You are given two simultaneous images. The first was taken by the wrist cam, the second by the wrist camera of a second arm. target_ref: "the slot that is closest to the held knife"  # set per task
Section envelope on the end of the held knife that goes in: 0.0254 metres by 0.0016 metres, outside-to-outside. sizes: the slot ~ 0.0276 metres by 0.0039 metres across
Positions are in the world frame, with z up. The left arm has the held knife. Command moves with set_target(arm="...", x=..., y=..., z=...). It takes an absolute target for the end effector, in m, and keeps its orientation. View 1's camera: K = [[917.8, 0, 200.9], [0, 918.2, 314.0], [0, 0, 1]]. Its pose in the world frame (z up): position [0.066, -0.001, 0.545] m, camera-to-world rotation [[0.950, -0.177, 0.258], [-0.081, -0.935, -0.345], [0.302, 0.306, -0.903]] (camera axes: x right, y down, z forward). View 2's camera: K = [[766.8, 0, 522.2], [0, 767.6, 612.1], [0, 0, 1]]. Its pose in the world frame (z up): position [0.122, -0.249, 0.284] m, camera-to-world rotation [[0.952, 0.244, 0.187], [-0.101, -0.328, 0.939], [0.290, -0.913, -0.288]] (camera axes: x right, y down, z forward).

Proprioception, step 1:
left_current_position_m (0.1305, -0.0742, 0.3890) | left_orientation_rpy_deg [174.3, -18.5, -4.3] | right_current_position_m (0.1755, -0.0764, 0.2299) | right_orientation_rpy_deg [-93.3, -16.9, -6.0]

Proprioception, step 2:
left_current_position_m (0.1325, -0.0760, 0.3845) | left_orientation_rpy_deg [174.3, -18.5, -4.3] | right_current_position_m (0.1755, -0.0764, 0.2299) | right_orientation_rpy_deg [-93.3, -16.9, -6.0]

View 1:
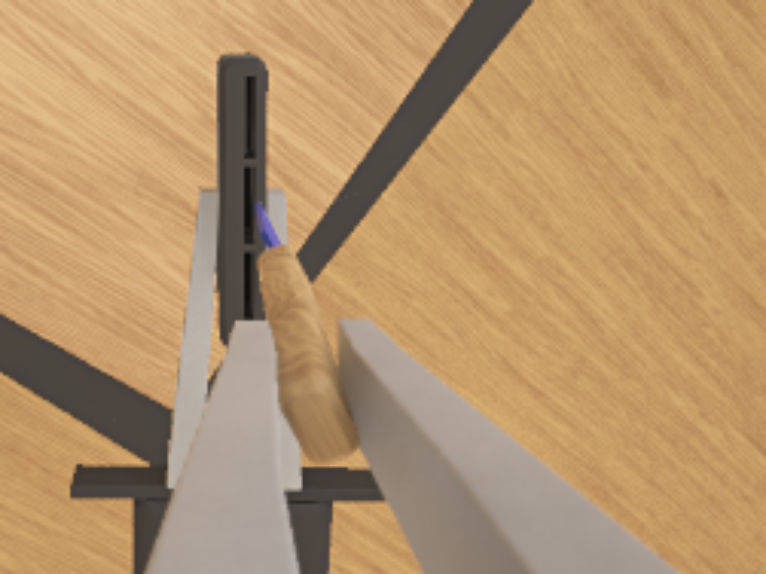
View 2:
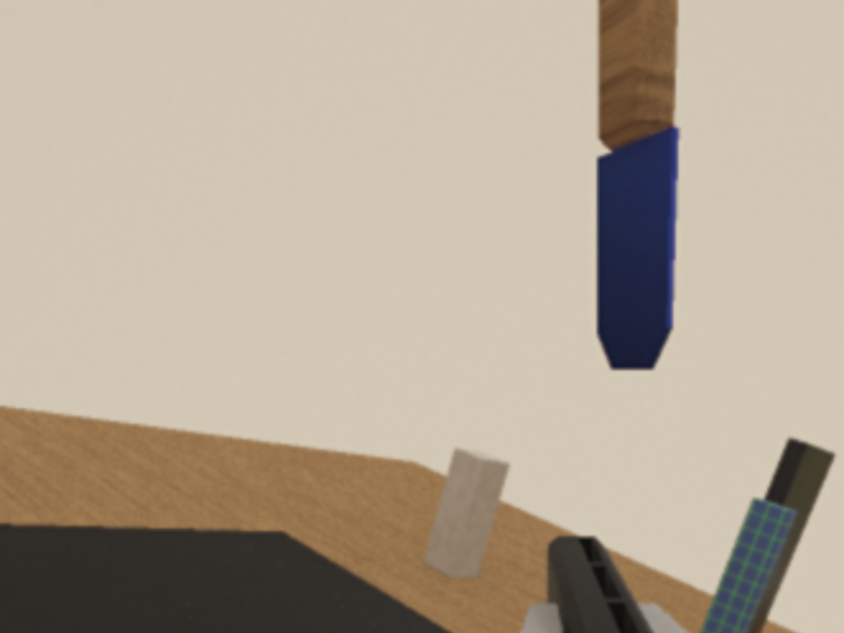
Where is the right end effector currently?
(0.1755, -0.0764, 0.2299)
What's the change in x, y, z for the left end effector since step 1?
(0.0020, -0.0018, -0.0045)
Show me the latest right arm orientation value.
[-93.3, -16.9, -6.0]
